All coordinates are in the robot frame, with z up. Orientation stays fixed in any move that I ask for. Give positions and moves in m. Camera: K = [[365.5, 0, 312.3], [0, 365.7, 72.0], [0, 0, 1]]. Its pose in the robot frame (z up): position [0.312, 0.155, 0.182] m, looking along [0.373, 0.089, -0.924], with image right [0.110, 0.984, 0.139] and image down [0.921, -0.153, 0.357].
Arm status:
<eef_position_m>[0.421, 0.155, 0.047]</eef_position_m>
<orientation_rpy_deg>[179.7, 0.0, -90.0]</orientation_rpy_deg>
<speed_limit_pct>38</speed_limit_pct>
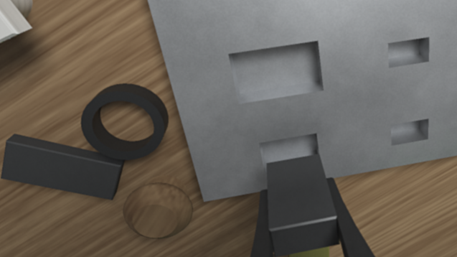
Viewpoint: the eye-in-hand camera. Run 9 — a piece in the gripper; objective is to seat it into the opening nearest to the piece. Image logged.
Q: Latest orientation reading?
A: [179.7, 0.0, -90.0]
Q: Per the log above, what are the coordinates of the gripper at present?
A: [0.421, 0.155, 0.047]
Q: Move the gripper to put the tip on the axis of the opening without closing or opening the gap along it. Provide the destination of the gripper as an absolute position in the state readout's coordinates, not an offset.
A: [0.422, 0.154, 0.047]
